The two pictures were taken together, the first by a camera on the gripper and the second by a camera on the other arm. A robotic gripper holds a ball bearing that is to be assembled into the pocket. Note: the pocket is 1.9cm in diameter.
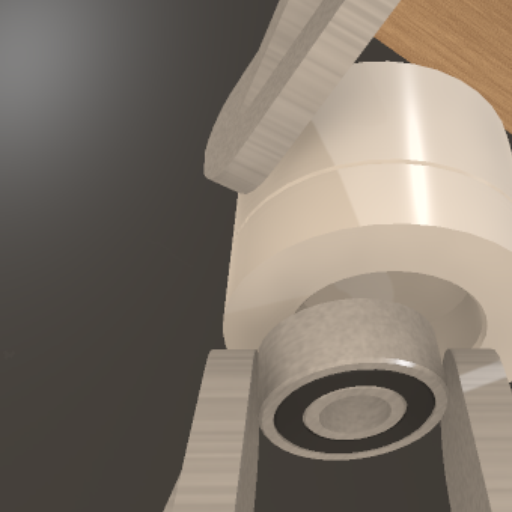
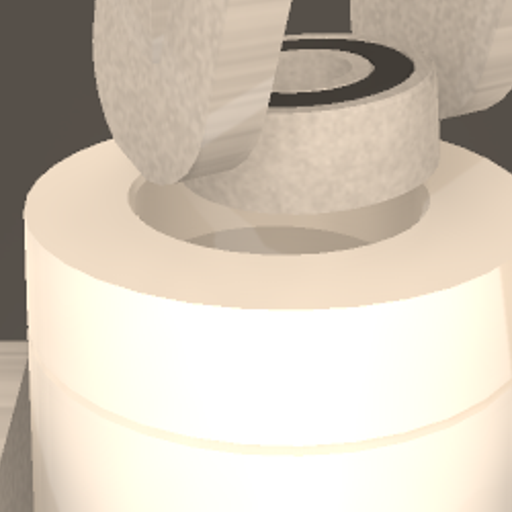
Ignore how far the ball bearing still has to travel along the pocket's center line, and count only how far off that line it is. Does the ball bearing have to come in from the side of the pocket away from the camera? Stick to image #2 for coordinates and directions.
Yes

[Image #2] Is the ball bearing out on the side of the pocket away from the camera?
Yes

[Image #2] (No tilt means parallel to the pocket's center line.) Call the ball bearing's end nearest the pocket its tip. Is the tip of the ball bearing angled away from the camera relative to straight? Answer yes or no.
yes

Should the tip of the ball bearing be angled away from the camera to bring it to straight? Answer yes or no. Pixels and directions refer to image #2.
no

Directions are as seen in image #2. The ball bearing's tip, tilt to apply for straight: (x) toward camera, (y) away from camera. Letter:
x

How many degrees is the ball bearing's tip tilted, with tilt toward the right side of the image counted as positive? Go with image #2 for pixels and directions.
4.2°

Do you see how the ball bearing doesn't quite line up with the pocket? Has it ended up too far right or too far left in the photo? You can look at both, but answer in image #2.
It's ended up too far right.

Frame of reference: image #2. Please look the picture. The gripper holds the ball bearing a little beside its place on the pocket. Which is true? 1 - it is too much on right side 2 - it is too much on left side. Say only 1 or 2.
1

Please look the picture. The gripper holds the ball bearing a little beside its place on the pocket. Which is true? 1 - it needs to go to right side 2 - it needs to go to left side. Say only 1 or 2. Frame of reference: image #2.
2
